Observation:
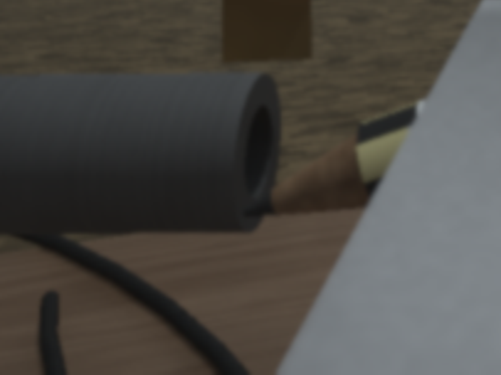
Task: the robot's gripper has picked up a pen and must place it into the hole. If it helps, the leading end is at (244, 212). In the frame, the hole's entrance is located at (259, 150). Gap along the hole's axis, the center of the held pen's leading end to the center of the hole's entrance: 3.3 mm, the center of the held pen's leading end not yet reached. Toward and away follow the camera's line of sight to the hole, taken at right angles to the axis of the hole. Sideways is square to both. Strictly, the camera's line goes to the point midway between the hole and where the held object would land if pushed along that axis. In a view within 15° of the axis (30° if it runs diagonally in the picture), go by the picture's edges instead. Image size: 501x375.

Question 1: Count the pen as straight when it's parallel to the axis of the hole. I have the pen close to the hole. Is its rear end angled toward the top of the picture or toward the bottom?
Top
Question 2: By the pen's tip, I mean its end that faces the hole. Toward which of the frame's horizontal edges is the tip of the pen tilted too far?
Toward the bottom edge
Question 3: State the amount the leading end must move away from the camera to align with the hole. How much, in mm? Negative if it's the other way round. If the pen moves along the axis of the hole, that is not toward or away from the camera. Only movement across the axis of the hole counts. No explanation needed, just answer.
+13.6
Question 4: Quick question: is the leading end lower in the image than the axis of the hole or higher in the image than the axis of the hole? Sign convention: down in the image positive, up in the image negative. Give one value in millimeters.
+7.1
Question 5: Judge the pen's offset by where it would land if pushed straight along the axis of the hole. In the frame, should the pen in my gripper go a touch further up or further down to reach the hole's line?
up
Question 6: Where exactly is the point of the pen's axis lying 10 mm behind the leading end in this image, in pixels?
(325, 184)
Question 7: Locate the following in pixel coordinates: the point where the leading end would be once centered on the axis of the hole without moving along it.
(283, 150)
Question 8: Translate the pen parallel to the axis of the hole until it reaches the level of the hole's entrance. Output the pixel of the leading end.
(216, 213)
